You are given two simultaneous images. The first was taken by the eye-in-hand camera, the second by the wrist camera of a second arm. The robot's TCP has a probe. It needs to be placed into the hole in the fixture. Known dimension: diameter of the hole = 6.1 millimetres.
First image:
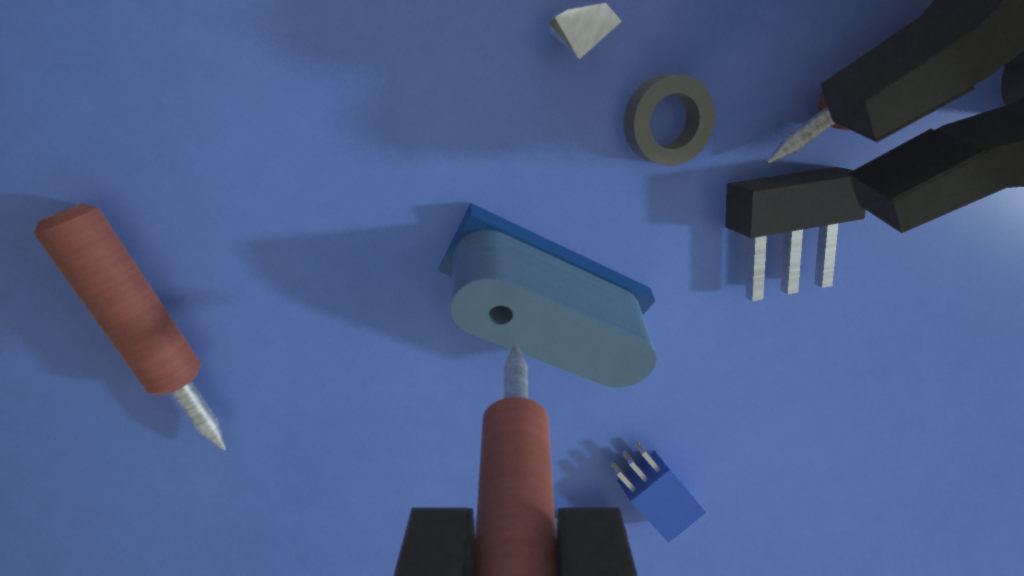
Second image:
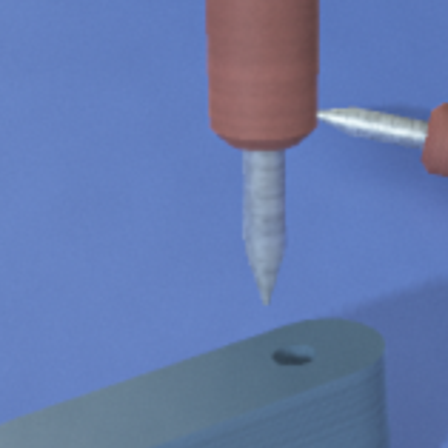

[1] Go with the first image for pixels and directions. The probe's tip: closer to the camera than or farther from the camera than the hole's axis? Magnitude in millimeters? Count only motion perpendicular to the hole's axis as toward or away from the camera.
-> 1.9 mm farther
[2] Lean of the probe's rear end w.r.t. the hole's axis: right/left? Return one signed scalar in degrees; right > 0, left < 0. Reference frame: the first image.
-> -3
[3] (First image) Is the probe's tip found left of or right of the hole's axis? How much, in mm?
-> 3.1 mm right
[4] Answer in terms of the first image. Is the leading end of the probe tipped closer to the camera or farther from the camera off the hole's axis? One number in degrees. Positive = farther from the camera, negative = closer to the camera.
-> 4
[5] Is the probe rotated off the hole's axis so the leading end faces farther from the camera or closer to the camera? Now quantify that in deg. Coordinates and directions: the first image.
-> 4 degrees farther
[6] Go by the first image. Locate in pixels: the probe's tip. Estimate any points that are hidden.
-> (515, 344)
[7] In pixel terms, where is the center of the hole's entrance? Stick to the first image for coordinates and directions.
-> (500, 315)
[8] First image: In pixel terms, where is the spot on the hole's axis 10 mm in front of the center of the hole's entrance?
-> (502, 343)
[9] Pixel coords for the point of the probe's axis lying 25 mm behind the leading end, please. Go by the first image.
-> (515, 424)
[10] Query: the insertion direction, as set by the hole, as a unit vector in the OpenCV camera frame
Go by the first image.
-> [-0.06, -0.61, 0.79]
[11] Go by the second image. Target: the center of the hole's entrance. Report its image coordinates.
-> (294, 355)
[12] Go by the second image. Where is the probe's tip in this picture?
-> (266, 304)
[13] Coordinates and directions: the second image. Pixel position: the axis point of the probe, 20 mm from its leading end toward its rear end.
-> (264, 156)
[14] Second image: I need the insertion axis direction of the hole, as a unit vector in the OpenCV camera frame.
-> [0.10, 0.87, 0.48]
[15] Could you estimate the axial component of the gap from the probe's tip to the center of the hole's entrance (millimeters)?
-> 8.8
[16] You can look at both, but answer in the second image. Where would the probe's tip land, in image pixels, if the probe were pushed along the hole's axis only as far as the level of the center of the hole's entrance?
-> (272, 363)
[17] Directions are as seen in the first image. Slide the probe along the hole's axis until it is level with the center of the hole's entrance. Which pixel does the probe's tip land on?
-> (513, 320)
